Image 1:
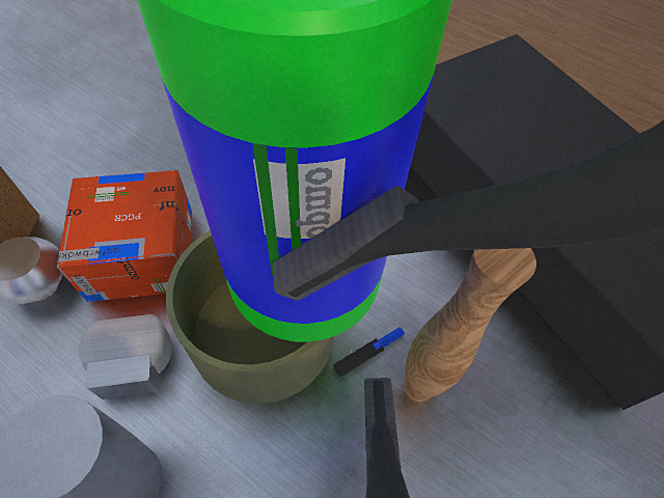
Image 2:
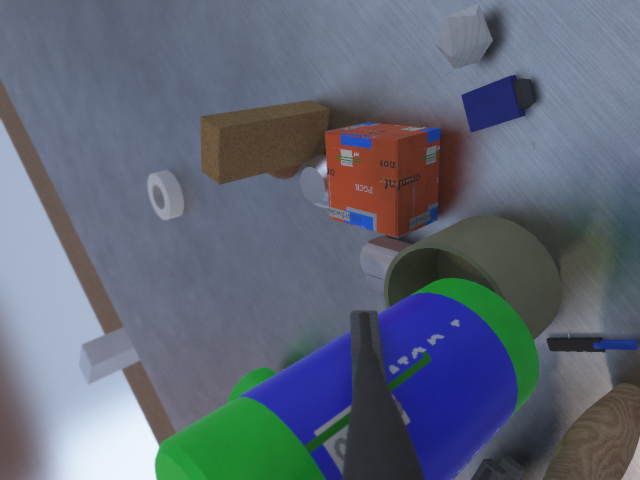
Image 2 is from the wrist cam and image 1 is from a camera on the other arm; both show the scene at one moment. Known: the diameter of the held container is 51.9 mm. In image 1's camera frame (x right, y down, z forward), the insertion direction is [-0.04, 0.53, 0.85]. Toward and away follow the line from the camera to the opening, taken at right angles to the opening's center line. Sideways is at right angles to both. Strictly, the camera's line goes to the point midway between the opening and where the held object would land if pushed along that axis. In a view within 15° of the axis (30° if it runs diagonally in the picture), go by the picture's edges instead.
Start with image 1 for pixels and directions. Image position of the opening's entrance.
(253, 287)
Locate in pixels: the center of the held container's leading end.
(304, 272)
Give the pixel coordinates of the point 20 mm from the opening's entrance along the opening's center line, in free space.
(247, 259)
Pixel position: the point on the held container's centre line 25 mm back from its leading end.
(303, 232)
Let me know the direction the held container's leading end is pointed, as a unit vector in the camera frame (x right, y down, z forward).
[-0.03, 0.53, 0.85]
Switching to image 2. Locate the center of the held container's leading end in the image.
(471, 342)
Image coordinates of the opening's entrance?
(441, 313)
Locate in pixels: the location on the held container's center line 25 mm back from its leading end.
(431, 373)
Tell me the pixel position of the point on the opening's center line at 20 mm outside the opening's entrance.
(411, 334)
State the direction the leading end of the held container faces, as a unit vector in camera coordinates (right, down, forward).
[0.74, -0.29, 0.61]
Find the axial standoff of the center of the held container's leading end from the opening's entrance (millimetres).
8.7
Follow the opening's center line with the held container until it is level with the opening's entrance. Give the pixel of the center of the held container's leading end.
(483, 332)
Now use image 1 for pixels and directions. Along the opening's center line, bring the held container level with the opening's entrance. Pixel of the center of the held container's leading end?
(305, 284)
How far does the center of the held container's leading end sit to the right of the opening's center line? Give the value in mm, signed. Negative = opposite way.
18.4
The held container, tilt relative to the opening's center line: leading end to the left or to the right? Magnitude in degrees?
0°
